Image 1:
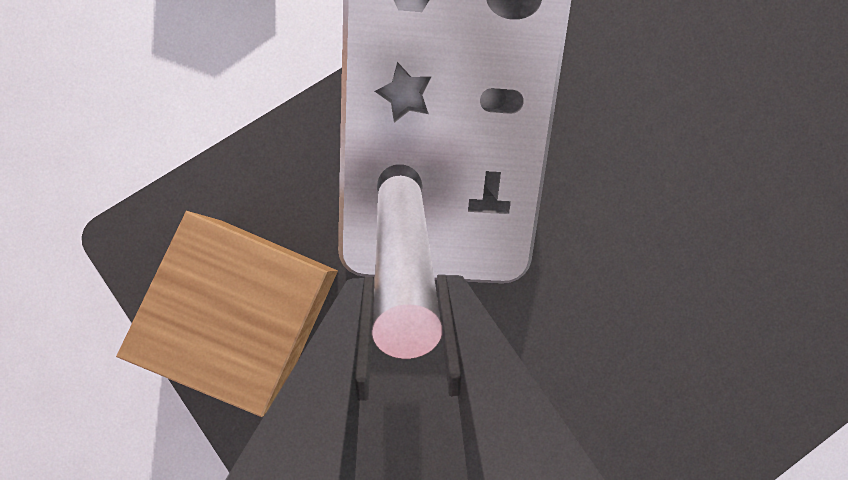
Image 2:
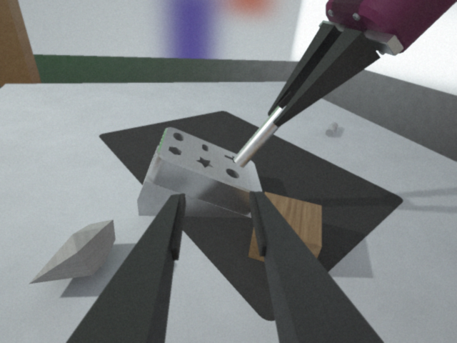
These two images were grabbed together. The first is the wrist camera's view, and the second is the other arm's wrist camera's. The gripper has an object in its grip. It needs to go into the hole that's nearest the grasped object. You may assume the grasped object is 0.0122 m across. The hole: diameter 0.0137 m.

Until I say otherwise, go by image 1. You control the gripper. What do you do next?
Tilt the object's tail end 11° toward the top of the picture, pivoting on its tip. Then push it straight in.
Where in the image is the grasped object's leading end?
(399, 196)
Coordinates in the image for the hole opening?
(399, 186)
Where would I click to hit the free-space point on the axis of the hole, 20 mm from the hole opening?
(399, 203)
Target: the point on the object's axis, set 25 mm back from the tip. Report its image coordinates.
(402, 240)
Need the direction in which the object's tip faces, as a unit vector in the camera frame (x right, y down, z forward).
[-0.07, -0.49, 0.87]
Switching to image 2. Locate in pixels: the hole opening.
(232, 173)
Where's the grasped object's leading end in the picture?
(238, 162)
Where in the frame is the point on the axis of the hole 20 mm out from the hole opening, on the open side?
(243, 155)
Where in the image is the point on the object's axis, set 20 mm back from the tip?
(253, 146)
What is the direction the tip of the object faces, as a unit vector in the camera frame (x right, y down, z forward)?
[-0.61, 0.71, 0.36]
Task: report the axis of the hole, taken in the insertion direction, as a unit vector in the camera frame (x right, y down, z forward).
[-0.45, 0.77, 0.45]
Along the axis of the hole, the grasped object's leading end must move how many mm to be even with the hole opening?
12.0 mm
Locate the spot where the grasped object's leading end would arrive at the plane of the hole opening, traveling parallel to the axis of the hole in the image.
(232, 173)
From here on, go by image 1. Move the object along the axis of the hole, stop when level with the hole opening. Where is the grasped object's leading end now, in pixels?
(399, 186)
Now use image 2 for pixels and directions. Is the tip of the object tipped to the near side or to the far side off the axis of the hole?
near side
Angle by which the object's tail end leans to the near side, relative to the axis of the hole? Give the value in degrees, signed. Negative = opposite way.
-5
